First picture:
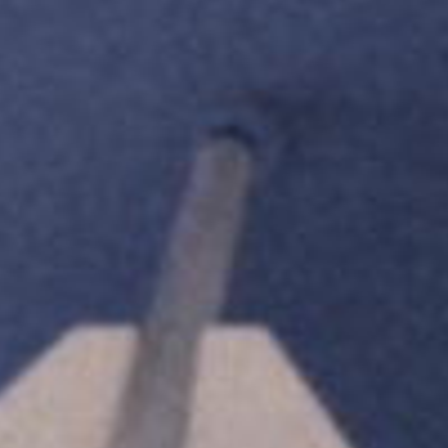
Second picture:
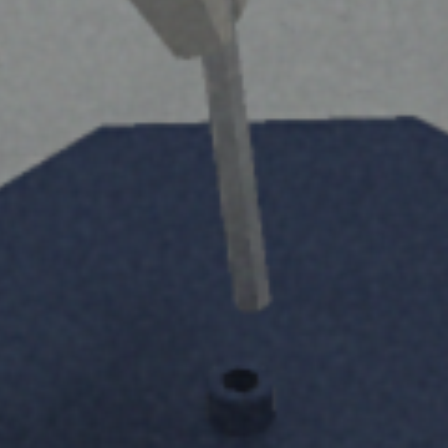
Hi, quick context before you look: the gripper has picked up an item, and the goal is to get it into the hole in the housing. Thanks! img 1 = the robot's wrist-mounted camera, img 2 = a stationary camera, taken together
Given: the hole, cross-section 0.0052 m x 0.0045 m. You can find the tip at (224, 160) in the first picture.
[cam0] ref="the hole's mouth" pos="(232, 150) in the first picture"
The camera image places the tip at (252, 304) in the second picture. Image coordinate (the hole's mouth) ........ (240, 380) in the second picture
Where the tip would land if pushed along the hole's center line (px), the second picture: (251, 382)
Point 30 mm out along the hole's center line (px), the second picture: (242, 178)
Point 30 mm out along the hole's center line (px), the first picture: (210, 230)
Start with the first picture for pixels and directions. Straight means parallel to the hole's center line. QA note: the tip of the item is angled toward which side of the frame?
Right
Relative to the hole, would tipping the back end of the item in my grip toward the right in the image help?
Yes
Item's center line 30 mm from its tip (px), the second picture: (224, 88)
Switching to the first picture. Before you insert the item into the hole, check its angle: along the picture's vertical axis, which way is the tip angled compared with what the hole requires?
Up
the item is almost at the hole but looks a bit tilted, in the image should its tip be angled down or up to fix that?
its tip should be angled down.
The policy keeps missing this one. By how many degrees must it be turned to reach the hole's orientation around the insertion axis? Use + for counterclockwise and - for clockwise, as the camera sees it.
-10°
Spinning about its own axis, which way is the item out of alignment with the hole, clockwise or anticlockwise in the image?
It's out anticlockwise.
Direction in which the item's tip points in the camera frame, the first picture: [0.00, -0.28, 0.96]
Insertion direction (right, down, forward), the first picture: [-0.03, -0.15, 0.99]
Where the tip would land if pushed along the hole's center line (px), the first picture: (232, 134)
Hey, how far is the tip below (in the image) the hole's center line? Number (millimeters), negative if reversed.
-1.4
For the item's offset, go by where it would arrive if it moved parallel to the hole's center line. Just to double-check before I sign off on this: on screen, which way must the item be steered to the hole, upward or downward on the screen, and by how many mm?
Downward, 1.4 mm
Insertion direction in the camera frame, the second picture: [0.06, 0.71, 0.70]
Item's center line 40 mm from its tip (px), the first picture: (168, 377)
